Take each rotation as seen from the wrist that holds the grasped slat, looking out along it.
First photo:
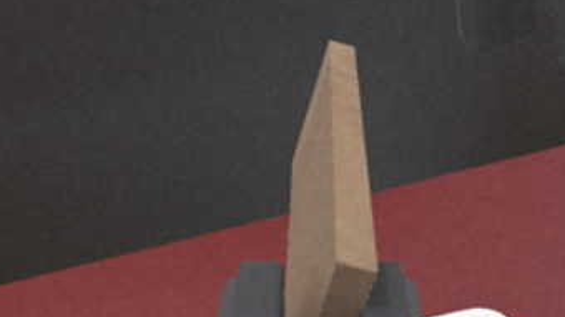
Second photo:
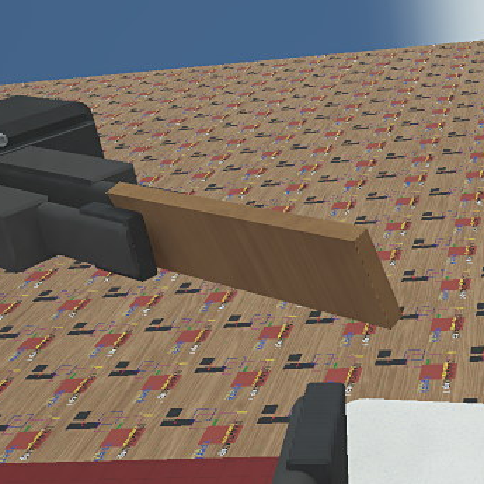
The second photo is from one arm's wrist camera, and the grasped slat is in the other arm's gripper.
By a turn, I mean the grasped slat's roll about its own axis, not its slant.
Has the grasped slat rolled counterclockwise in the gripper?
No
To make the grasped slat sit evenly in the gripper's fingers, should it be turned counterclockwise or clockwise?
Counterclockwise
